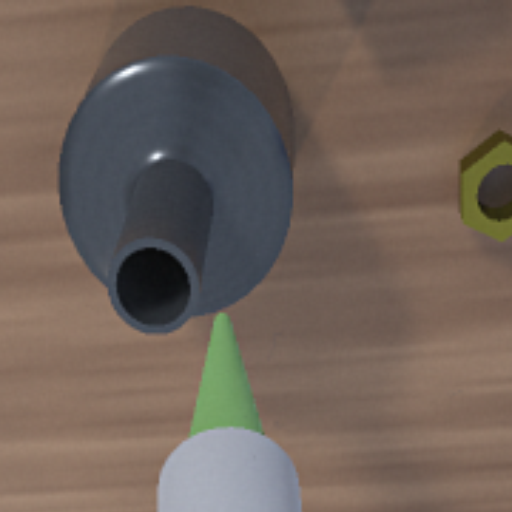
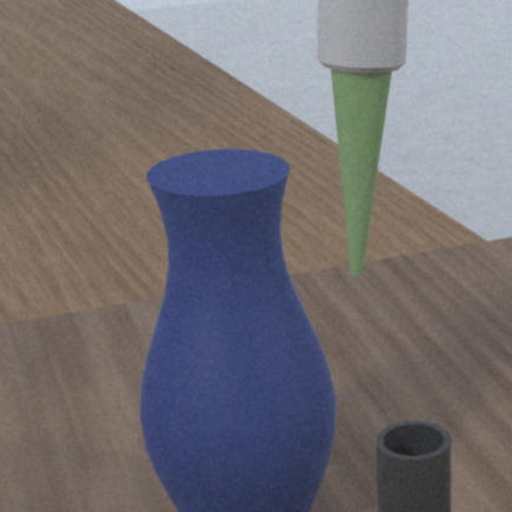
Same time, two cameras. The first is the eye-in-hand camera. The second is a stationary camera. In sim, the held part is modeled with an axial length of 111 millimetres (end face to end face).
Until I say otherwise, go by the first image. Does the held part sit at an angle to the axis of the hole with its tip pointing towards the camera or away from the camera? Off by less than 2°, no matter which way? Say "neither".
Towards
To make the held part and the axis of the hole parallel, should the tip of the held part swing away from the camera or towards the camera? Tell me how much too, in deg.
3° away
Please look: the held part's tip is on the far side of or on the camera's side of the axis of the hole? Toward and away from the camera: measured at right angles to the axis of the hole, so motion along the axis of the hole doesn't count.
Camera's side
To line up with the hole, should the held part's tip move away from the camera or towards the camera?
Away
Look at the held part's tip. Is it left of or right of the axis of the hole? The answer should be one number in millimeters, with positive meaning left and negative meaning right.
-10.3
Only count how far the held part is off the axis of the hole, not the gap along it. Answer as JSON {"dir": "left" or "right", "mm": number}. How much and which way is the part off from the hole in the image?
{"dir": "right", "mm": 10.3}
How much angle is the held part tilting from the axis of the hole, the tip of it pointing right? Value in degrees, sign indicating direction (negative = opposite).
-5
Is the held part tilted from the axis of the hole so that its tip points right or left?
Left
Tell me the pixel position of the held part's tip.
(222, 321)
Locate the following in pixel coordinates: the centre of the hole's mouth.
(153, 287)
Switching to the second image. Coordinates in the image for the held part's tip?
(356, 273)
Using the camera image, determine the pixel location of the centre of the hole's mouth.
(413, 439)
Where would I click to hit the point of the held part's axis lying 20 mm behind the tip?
(359, 166)
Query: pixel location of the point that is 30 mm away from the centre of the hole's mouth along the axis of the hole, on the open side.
(410, 293)
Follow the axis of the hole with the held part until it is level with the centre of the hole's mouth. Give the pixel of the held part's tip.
(361, 414)
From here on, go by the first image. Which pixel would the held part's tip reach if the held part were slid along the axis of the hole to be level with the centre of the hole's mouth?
(232, 241)
